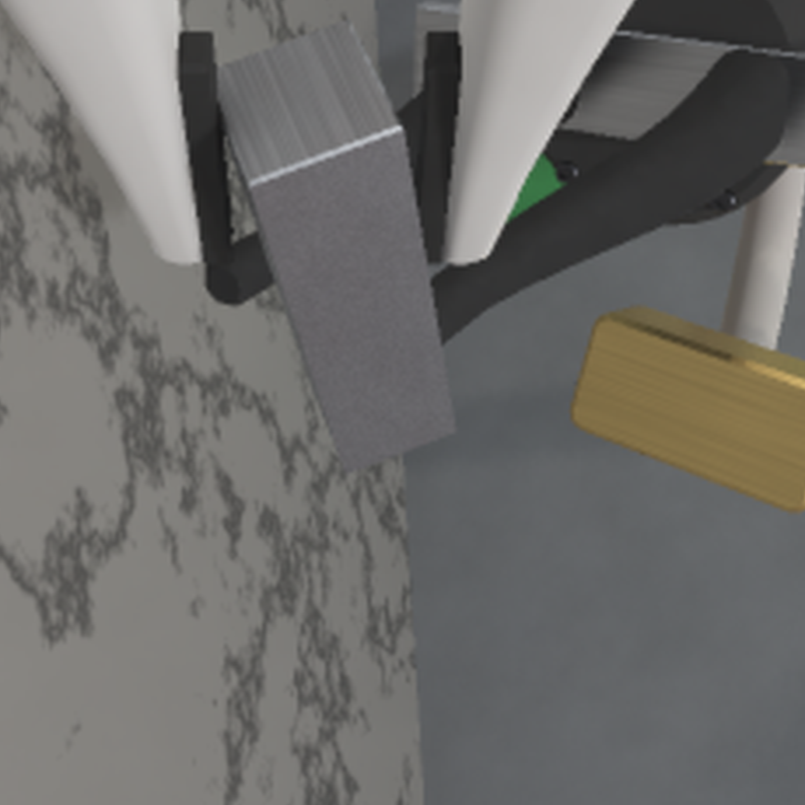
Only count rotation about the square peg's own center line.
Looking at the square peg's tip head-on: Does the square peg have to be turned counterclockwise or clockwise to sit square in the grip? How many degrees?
19.4° counterclockwise
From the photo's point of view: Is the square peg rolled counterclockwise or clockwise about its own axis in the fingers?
counterclockwise
